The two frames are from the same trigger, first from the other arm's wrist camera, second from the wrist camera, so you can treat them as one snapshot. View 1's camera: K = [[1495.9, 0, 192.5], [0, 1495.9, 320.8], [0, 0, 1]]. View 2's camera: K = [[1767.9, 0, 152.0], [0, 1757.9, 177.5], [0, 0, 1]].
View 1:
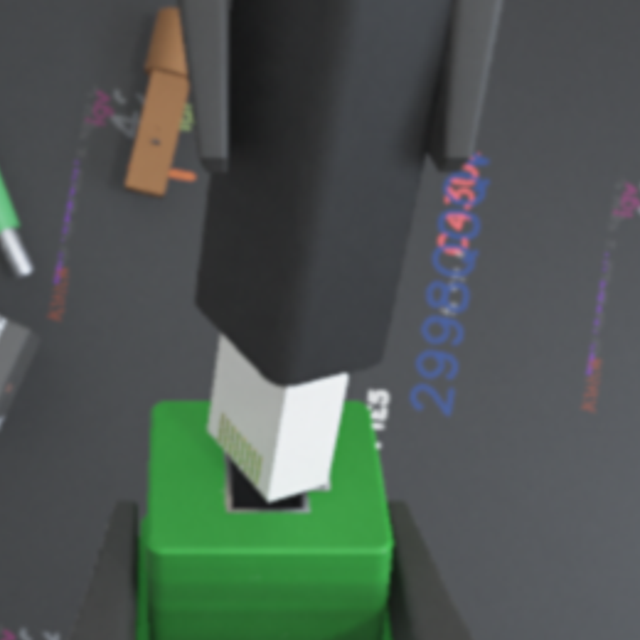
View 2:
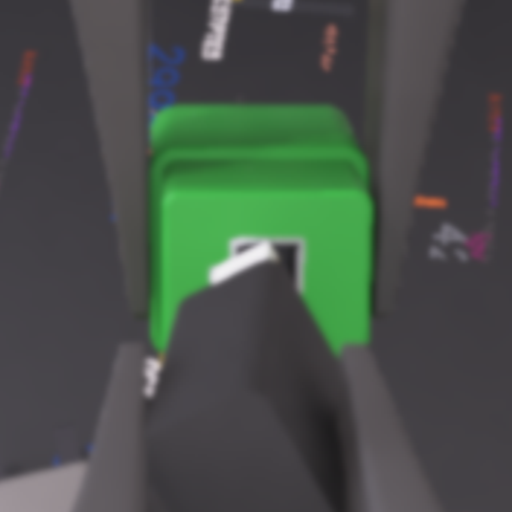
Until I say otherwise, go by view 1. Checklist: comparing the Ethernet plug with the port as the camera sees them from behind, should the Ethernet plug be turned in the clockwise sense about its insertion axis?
Yes
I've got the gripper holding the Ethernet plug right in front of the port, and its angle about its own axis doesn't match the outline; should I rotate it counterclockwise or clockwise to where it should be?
Rotate it 29.4° clockwise.
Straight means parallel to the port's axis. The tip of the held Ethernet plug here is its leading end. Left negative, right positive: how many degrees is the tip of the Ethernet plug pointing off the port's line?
-5.8°
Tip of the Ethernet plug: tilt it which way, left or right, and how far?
5.8° to the right
